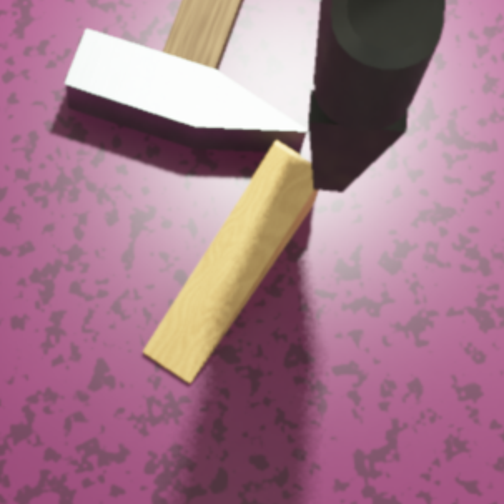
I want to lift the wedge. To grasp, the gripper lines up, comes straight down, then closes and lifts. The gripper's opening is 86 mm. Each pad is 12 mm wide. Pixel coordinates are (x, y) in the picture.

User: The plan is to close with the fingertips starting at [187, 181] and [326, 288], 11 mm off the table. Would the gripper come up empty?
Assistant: No.
